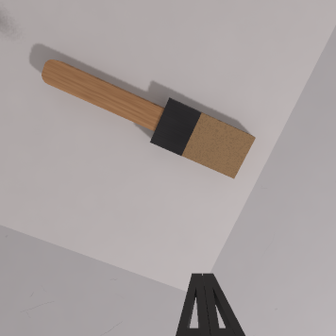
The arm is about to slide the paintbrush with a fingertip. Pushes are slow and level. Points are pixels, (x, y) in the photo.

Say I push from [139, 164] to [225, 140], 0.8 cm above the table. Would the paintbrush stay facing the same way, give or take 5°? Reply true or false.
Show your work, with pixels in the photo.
In the photo, it goes mostly right.
The center of mass is at [161, 120].
The push's line passes below the center of mass.
Pushing right, below the center of mass, turns it counterclockwise.
Answer: false
